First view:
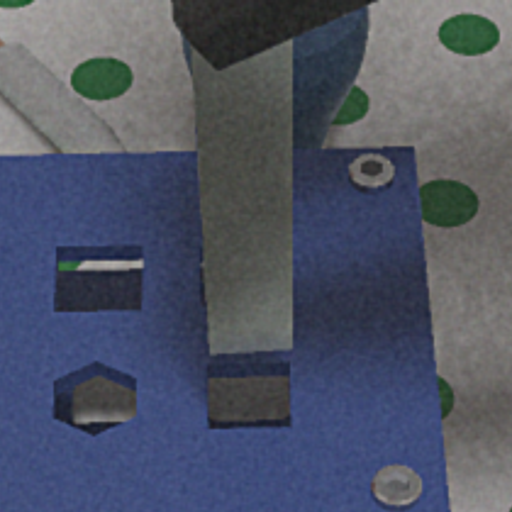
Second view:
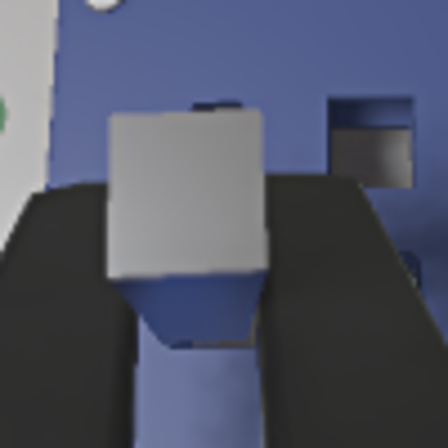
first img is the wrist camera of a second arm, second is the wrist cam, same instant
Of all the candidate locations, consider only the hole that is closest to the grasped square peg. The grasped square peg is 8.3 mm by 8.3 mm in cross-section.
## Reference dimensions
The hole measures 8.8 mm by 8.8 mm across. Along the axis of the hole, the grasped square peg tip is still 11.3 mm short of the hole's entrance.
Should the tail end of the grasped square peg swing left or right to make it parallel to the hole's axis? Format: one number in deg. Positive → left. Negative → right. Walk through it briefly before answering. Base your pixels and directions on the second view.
Tip at (203, 296)
50 mm back along its center line: (195, 243)
If it were straight, that would be at (132, 249)
The difference has a component of 61.8 px right
At about 14.33 px/mm, that's 61.8 / 14.33 = 4.3 mm
Its tail end leans asin(4.3 / 50) = 5° that way, so its tip points left
So: +5
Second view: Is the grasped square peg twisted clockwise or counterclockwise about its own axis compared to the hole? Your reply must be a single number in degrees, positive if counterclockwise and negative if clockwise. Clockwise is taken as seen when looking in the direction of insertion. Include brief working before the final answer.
Across its tip, its midline runs from (161, 299) to (245, 294)
Matched to the hole, that would run from (161, 296) to (245, 296)
So it's rolled about 3° counterclockwise
So: +3
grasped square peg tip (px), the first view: (248, 322)
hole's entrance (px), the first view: (248, 394)
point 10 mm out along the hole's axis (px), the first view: (247, 332)
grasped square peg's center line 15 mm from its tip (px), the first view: (244, 205)
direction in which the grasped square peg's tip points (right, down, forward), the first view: [0.01, 0.58, 0.82]
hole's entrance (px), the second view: (213, 302)
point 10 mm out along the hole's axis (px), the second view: (203, 296)
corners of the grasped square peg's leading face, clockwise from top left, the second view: (161, 254), (244, 250), (247, 340), (162, 344)
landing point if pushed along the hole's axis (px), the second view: (214, 303)
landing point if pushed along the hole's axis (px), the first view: (249, 393)
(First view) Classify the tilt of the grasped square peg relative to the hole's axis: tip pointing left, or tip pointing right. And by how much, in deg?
0°
